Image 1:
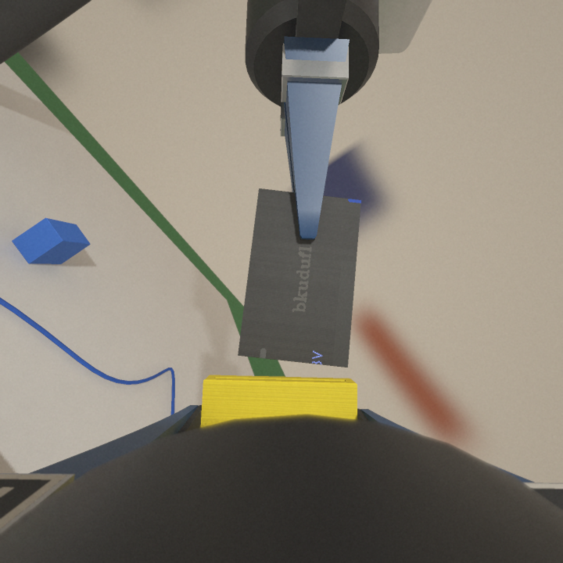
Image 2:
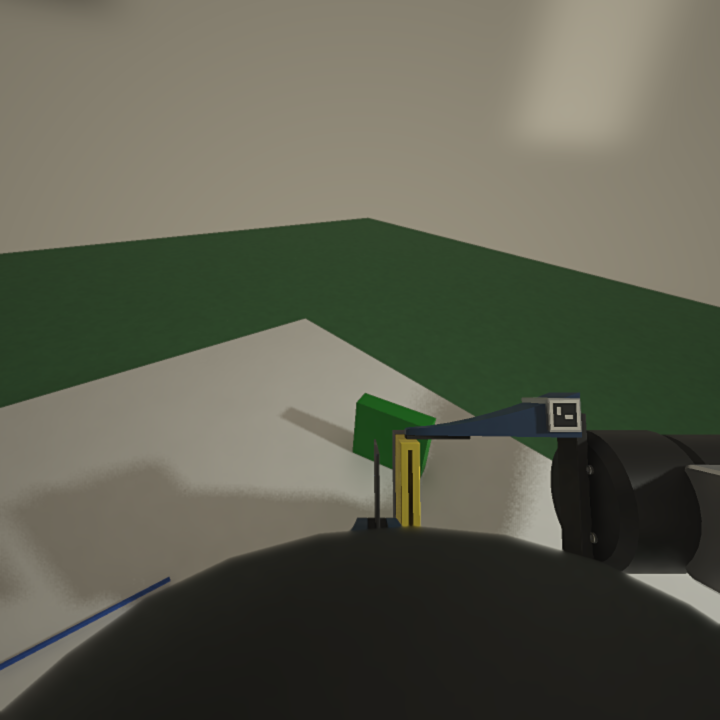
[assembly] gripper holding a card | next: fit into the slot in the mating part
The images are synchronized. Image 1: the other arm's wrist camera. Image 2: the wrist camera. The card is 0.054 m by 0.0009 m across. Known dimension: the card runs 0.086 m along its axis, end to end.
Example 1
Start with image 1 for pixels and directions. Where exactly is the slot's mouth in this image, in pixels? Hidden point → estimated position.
[280, 378]

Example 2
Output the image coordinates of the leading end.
[292, 361]

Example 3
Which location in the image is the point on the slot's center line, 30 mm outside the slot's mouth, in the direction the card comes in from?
[282, 307]

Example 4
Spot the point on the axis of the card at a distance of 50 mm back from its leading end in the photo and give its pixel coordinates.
[303, 261]

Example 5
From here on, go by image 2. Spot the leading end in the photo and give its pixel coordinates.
[375, 495]

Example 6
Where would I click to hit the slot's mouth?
[410, 506]

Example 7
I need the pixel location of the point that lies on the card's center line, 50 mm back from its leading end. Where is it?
[376, 523]

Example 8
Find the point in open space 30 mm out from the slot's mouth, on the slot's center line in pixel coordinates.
[419, 528]

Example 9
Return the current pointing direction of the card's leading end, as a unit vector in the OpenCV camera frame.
[0.03, 0.17, 0.99]

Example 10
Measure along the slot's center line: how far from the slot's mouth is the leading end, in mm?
4.4 mm

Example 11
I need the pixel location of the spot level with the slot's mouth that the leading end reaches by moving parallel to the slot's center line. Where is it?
[374, 493]

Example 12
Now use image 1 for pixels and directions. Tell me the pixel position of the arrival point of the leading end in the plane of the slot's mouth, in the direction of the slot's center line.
[292, 370]

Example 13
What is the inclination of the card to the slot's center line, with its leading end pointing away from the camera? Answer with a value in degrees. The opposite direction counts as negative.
-0.8

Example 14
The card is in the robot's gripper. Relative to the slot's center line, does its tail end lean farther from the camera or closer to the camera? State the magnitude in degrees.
farther, 0.8°

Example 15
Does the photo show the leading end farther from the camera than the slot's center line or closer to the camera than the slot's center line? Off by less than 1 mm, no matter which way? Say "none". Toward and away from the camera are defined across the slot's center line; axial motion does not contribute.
farther

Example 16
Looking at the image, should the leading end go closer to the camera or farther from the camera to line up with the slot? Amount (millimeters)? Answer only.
closer, 18.2 mm
